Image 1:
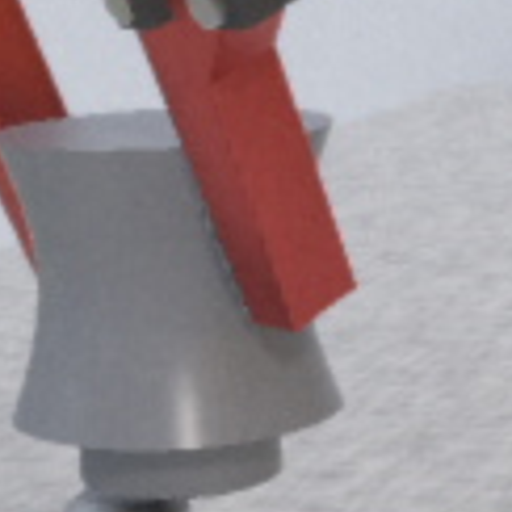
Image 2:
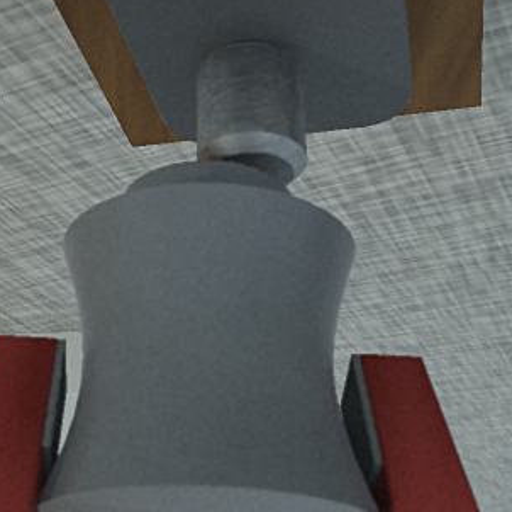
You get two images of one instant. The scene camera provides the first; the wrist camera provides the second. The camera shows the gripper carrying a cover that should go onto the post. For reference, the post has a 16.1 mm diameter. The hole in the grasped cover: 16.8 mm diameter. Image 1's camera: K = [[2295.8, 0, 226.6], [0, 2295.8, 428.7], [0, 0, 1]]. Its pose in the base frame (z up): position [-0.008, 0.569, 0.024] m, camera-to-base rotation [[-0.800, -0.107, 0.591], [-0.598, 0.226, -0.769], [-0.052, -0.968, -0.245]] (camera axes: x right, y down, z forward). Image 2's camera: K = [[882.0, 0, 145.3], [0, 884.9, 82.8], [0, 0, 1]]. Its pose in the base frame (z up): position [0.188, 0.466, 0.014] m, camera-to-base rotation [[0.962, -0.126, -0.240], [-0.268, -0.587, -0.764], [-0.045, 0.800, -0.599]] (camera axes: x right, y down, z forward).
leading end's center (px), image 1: (182, 472)
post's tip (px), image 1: (125, 492)
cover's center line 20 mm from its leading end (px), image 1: (173, 314)
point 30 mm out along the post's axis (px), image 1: (109, 255)
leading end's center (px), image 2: (207, 204)
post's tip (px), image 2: (252, 174)
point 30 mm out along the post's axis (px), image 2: (258, 383)
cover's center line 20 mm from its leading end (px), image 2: (207, 338)
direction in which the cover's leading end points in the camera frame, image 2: [0.05, -0.80, 0.60]
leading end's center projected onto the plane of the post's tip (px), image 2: (207, 188)
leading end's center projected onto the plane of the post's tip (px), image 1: (183, 493)
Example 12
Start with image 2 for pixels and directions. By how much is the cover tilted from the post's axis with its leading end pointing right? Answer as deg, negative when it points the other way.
0
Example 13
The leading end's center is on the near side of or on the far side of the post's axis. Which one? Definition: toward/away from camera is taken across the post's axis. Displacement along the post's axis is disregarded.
far side
